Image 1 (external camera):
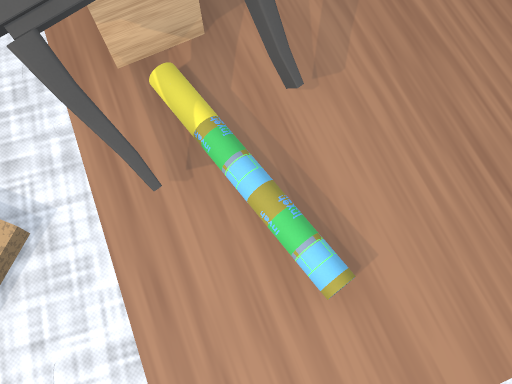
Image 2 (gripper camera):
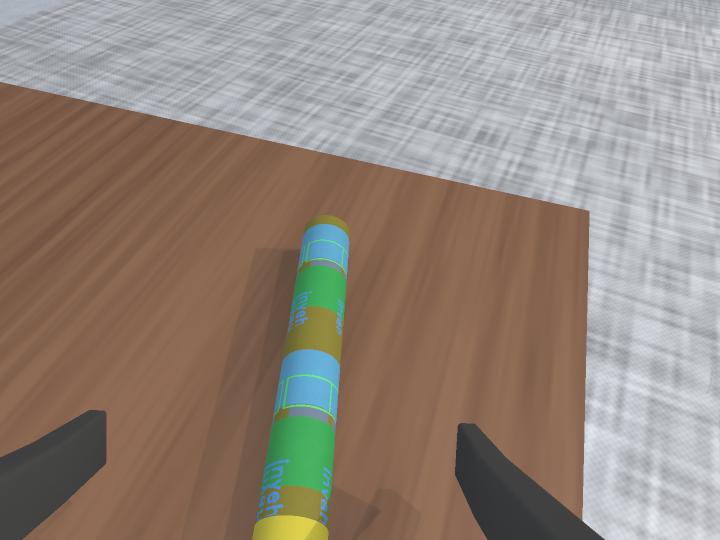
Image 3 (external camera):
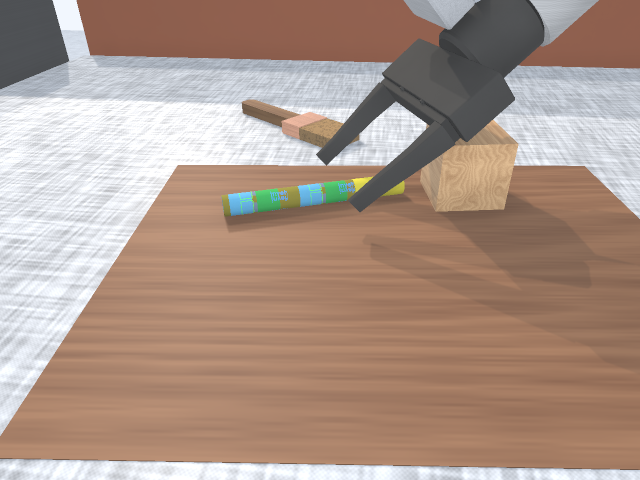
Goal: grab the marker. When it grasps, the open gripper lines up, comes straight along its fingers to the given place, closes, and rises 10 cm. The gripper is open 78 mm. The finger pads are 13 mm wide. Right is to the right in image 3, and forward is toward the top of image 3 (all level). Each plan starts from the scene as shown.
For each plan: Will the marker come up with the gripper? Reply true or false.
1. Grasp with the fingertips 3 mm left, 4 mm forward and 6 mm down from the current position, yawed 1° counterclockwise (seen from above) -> true
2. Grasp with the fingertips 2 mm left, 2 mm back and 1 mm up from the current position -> false
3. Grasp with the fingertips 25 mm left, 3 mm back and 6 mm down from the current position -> true
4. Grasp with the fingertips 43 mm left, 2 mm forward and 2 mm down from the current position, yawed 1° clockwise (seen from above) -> false
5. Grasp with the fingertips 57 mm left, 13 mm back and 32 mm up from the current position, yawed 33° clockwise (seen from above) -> false
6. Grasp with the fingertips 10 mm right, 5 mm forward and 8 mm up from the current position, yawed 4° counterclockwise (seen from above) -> false
